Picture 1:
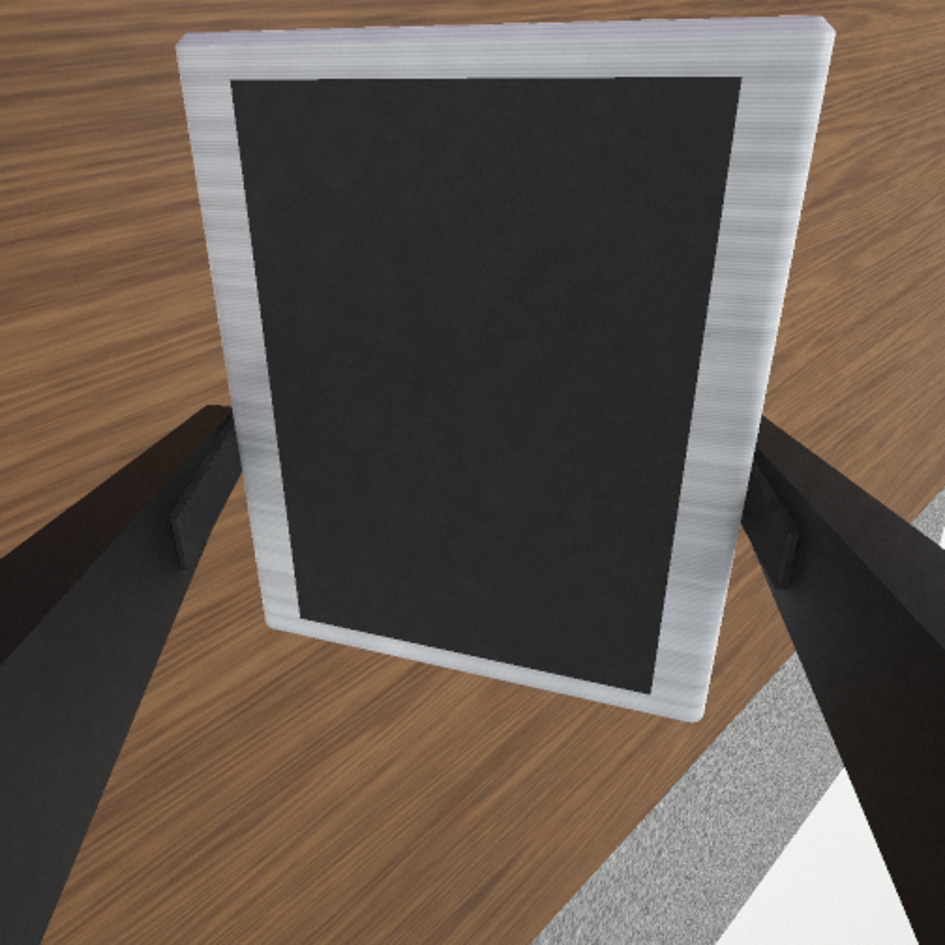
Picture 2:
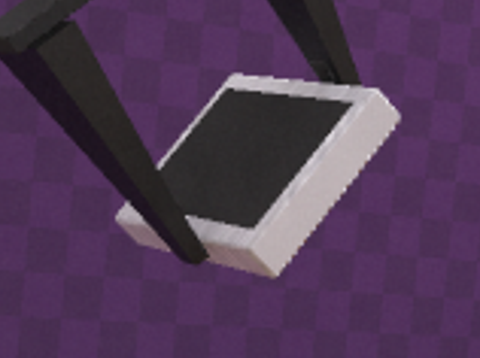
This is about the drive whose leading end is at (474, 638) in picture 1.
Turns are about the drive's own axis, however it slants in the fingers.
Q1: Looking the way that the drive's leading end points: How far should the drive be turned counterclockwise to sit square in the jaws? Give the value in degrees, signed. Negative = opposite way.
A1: 12

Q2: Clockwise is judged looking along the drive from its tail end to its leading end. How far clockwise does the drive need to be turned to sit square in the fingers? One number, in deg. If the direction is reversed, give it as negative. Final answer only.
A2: -12

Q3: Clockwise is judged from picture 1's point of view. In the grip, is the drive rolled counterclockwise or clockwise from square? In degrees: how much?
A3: clockwise, 12°
